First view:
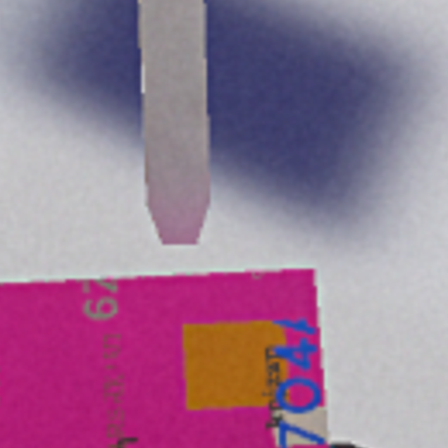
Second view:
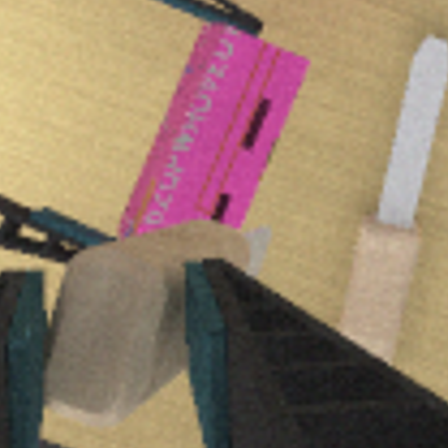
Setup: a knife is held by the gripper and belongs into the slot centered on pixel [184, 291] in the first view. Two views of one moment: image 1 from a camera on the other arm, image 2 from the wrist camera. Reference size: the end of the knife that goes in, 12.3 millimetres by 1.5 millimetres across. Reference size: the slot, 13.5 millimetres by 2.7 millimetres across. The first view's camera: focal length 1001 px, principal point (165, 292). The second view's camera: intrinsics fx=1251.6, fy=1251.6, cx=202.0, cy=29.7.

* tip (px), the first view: (179, 244)
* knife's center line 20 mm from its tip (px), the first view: (176, 140)
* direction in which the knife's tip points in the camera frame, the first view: [0.04, 0.99, 0.12]
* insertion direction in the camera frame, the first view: [0.06, 0.98, -0.17]
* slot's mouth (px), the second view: (215, 220)
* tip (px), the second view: (265, 248)
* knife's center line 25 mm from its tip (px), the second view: (248, 257)
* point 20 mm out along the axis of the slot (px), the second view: (223, 235)
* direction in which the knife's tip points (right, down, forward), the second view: [0.19, 0.09, 0.98]
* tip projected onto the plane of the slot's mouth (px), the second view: (259, 240)
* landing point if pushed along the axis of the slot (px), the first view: (183, 301)

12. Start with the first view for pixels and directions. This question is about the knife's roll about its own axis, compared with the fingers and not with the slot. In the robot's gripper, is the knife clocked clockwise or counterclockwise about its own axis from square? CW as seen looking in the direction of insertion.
clockwise

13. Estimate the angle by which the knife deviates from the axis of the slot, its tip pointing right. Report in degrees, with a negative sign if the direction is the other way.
-1

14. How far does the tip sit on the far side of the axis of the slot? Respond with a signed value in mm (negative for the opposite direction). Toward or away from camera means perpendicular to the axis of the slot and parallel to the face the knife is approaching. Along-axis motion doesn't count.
11.7

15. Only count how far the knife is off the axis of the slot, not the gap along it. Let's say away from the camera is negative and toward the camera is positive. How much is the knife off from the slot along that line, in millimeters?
-11.7 mm

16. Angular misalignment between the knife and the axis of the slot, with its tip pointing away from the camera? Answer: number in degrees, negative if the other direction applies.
17

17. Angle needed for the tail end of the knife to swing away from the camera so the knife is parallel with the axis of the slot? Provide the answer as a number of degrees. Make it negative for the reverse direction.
17
